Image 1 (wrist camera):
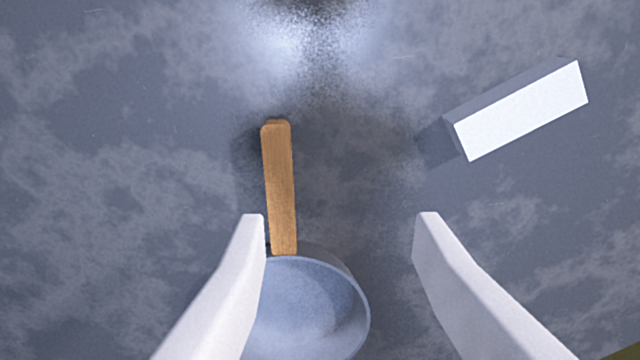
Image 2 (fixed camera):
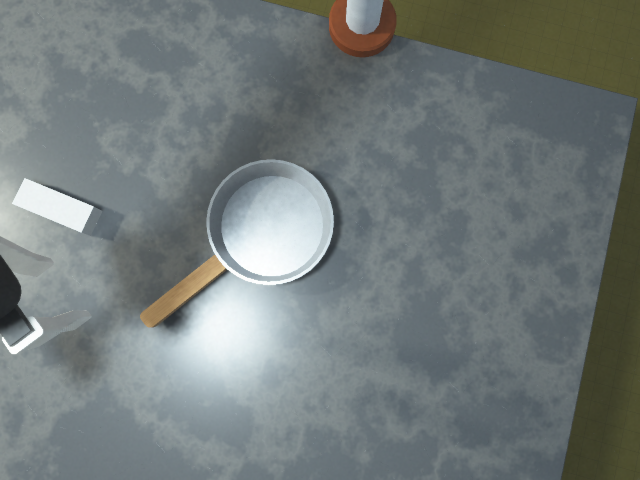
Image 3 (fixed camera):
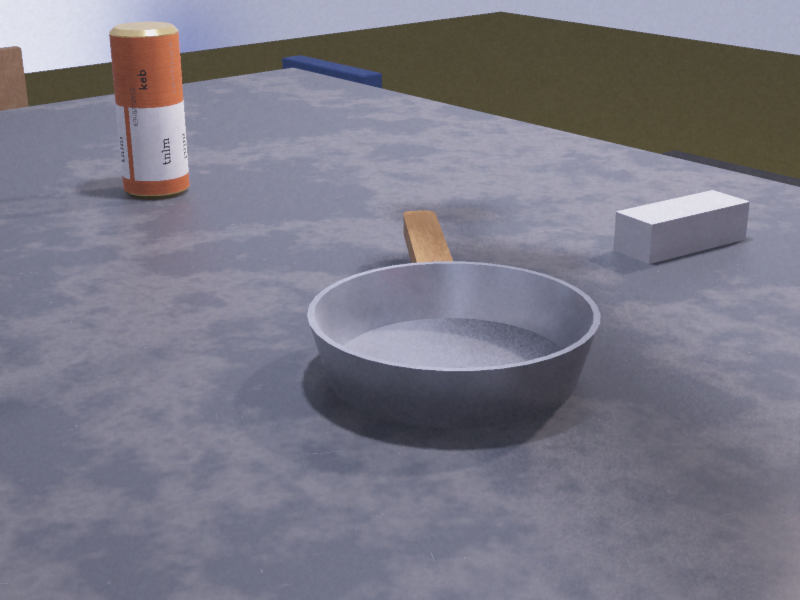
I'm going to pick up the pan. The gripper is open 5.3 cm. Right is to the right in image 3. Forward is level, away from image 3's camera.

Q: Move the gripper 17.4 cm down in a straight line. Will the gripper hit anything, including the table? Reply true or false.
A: true
